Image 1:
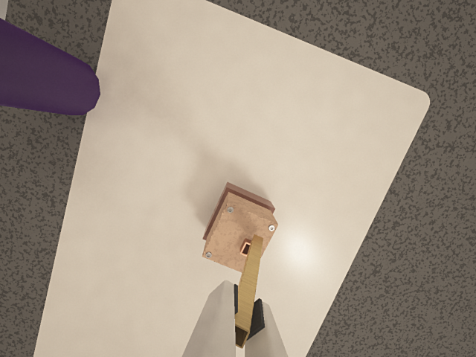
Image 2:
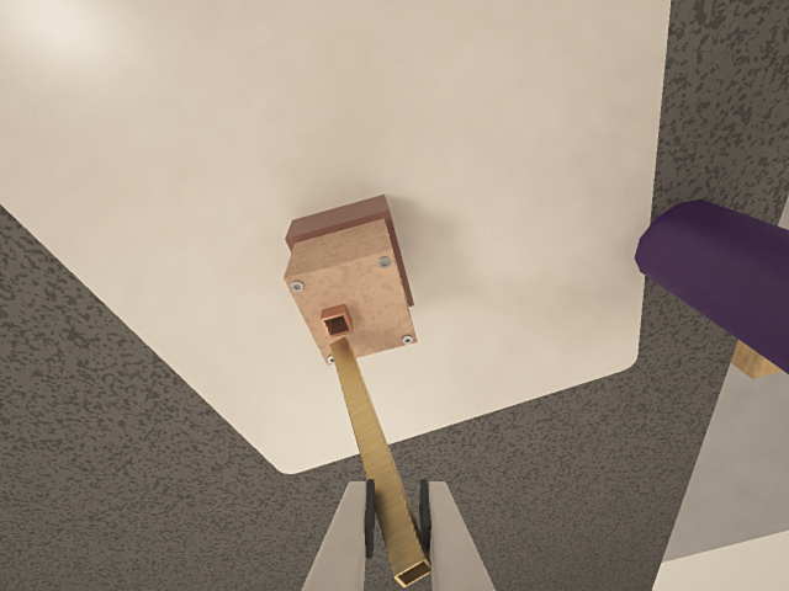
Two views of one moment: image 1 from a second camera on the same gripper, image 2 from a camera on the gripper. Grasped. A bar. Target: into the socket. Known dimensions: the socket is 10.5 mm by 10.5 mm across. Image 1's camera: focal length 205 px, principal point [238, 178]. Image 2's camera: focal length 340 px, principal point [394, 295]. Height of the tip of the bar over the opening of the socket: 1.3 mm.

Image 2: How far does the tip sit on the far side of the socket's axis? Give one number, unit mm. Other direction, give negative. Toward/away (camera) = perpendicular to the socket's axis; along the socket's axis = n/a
13.3
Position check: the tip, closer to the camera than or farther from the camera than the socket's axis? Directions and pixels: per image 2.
farther
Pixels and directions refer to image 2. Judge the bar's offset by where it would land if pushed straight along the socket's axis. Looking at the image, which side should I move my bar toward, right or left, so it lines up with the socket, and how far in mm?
Left, 2.7 mm
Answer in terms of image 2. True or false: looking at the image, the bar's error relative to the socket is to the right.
True
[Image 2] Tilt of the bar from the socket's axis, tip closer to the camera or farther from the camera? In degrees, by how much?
5° farther
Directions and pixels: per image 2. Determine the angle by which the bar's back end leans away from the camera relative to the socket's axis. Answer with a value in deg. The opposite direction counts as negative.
-5
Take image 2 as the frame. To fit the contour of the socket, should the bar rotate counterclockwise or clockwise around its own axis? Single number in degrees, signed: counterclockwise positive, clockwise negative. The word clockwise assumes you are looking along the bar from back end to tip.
-5
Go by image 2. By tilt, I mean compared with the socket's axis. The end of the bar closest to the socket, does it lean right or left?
It leans left.
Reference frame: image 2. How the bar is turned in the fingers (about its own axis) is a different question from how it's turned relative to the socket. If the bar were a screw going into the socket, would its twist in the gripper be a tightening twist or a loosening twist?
It would be a loosening twist of 19 degrees.
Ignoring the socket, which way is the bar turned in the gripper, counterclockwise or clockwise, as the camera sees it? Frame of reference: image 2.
It's turned counterclockwise in the gripper.
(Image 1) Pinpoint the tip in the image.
[257, 240]
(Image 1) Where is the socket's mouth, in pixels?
[249, 250]
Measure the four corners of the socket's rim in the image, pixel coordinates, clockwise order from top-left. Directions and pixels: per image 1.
[246, 244], [256, 248], [251, 256], [242, 252]
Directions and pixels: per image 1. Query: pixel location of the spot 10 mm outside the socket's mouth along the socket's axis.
[249, 256]
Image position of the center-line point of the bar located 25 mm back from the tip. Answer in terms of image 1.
[254, 251]
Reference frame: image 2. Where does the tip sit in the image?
[341, 346]
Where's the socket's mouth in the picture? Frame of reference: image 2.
[336, 326]
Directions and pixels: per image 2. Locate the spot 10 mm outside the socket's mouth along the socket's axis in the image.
[336, 338]
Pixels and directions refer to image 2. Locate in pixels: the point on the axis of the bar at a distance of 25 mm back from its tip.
[350, 376]
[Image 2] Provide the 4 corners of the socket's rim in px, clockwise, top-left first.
[323, 321], [343, 315], [349, 330], [330, 335]
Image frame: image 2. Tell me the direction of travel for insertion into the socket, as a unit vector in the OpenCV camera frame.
[-0.11, -0.54, 0.83]
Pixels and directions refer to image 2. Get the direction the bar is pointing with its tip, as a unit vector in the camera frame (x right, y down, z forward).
[-0.32, -0.46, 0.83]
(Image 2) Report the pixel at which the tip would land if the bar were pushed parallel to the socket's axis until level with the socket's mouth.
[341, 345]
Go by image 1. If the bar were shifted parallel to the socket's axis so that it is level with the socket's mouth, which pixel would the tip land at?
[256, 239]
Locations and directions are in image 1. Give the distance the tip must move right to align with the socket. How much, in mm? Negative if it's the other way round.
-9.6
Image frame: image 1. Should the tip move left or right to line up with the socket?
left
